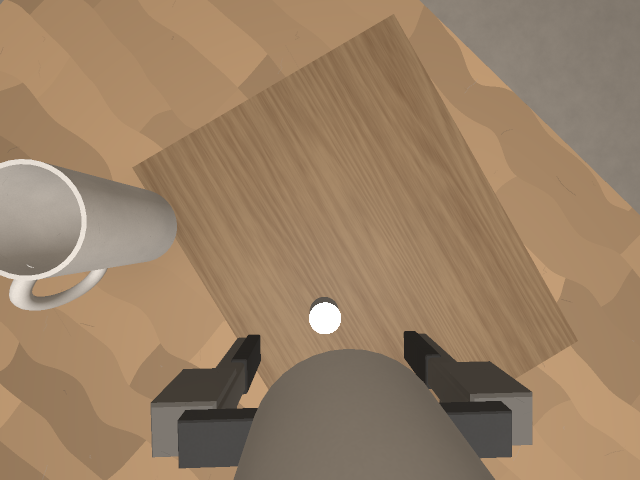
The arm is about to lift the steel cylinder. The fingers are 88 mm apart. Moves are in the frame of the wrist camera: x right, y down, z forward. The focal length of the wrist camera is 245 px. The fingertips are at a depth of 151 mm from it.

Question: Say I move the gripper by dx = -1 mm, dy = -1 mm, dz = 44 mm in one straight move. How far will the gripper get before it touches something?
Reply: All the way

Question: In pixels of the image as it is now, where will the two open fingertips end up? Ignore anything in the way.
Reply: (272, 322) and (383, 320)

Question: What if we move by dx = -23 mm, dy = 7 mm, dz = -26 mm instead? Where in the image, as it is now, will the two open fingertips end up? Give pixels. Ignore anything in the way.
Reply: (202, 384) and (375, 379)

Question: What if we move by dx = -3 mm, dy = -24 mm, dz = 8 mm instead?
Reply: (259, 306) and (394, 303)
